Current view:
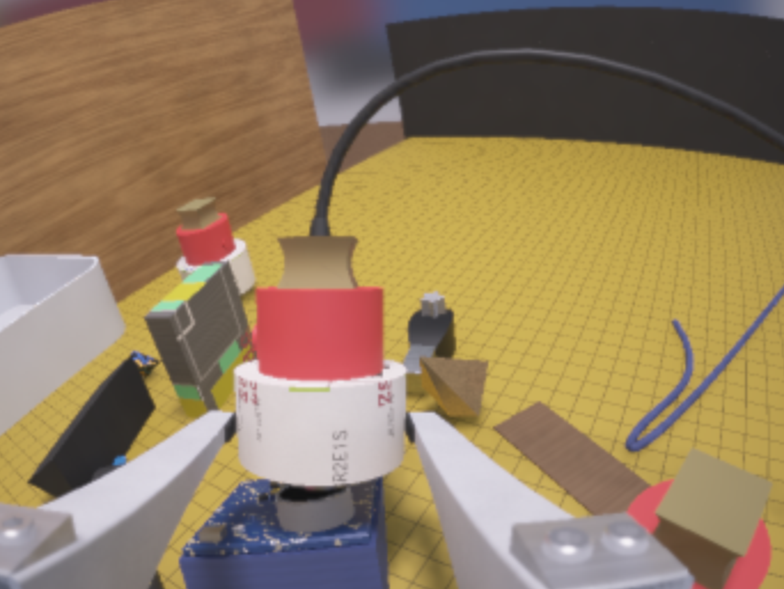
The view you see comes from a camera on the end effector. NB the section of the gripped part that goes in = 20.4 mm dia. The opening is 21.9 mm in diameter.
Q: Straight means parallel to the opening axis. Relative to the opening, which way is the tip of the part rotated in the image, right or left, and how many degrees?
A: Left, 8 degrees
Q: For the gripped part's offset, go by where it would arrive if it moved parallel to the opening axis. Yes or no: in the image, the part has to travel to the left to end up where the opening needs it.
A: Yes
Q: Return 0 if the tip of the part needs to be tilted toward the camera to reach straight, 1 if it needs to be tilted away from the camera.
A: 0
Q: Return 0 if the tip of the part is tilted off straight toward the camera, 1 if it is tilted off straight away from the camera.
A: 1
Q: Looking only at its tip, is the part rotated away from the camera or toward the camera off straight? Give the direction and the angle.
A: Away from the camera, 6°
